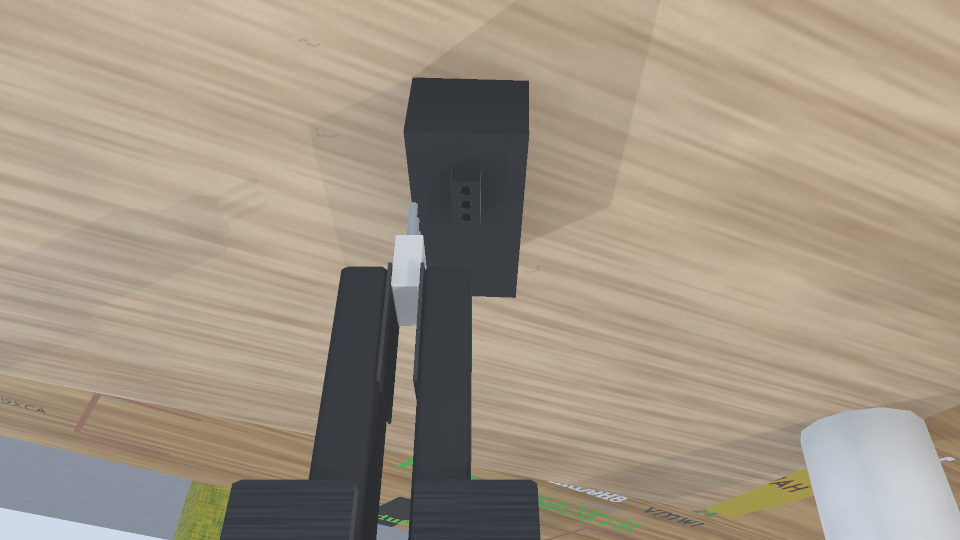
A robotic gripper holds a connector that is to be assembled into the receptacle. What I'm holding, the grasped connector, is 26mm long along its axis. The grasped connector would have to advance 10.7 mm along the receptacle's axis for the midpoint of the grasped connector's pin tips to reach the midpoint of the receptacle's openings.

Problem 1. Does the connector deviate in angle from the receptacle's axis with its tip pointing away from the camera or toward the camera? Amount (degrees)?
0 deg
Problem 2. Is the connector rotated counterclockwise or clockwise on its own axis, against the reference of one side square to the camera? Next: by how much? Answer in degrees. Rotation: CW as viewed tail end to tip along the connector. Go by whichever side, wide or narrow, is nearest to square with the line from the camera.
7 deg counterclockwise
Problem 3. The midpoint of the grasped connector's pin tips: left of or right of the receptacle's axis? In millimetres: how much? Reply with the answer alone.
12.2 mm left
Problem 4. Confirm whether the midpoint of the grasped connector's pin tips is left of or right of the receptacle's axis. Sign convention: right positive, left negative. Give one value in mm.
-12.2
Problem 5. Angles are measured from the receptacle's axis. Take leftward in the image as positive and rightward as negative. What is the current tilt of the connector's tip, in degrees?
3°
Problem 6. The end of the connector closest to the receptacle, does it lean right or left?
It leans left.
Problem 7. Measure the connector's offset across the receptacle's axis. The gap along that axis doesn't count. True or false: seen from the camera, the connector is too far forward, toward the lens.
True
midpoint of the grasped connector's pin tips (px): (415, 219)
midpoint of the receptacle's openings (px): (465, 205)
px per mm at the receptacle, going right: 3.9
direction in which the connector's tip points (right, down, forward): [0.00, -0.80, 0.60]
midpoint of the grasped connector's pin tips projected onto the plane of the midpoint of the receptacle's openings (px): (419, 187)
